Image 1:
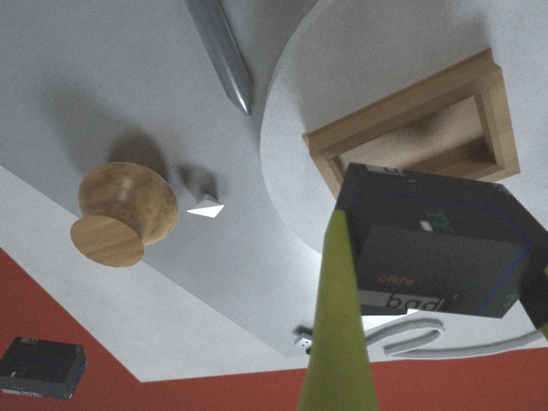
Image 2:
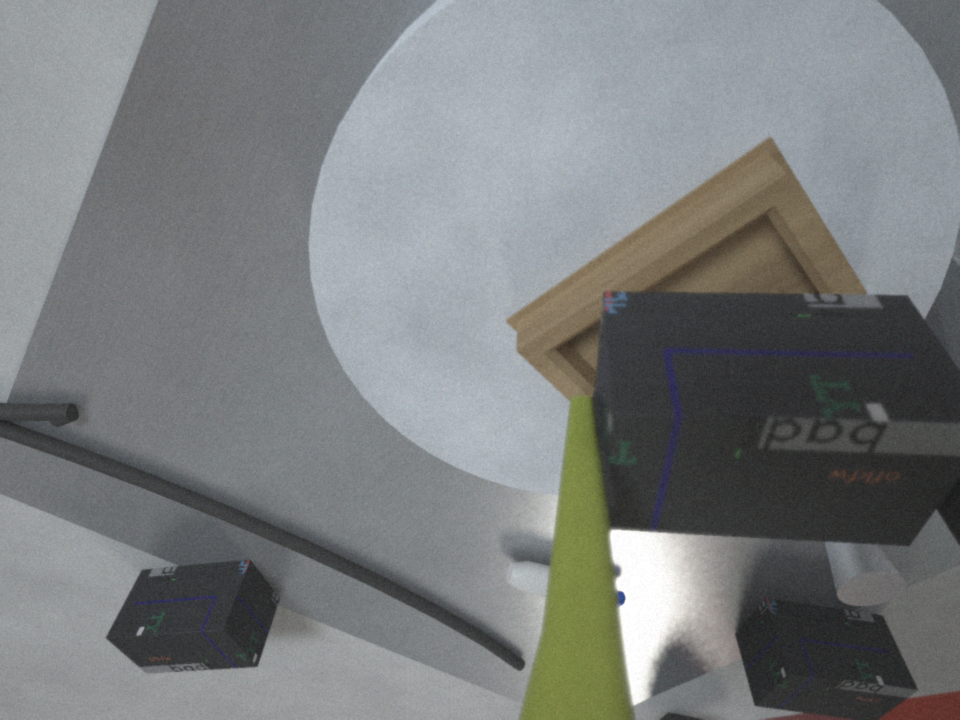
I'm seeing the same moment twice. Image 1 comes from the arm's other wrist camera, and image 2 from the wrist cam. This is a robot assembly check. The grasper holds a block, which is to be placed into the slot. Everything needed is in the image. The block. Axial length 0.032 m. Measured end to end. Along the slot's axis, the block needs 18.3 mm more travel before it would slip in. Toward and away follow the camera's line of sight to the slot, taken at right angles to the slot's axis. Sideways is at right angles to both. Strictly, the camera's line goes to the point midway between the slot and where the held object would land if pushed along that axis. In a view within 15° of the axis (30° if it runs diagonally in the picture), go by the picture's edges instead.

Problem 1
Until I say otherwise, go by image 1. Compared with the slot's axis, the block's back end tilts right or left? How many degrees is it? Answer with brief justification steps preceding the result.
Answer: Leading end at [409, 209]
30 mm back along its center line: [441, 270]
If it were straight, that would be at [433, 273]
The difference has a component of 7.9 px right
At about 3.61 px/mm, that's 7.9 / 3.61 = 2.2 mm
Its back end leans asin(2.2 / 30) = 4° that way, so its leading end points left
Answer: 4 degrees right
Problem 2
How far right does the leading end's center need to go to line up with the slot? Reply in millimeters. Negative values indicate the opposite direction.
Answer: 8.2
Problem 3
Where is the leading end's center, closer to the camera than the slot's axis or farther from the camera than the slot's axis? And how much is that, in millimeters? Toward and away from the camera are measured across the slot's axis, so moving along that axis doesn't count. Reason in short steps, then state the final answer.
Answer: Image 1: leading end at [409, 209], slot at [415, 163]
Image 2: leading end at [733, 355], slot at [690, 336]
Let g be the gap along the axis, d the offset away from image 1's camera, and s the offset to the right in image 1
s ≈ -8.2 mm
In image 1 it looks 14.2 mm out along the axis: 0.59 g + 0.81 d + 0.04 s = 14.2
In image 2 it looks 6.2 mm out along the axis: 0.63 g - 0.74 d + 0.22 s = 6.2
Solving: g = 18.2 mm, d = 4.7 mm
Answer: 4.7 mm farther
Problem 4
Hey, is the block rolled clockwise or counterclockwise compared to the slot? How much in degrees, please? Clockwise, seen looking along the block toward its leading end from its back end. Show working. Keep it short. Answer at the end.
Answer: Across its leading end, its midline runs from [336, 199] to [478, 218]
Matched to the slot, that would run from [340, 238] to [487, 177]
So it's rolled about 39° clockwise
Answer: 39 degrees clockwise
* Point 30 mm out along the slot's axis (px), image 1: [438, 213]
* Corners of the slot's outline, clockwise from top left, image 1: [332, 160], [483, 94], [499, 166], [362, 216]
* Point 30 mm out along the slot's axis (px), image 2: [722, 427]
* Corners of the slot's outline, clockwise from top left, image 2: [555, 354], [770, 218], [836, 318], [630, 427]
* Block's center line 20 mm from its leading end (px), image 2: [755, 428]
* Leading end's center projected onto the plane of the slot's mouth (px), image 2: [712, 305]
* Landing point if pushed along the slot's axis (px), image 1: [398, 180]
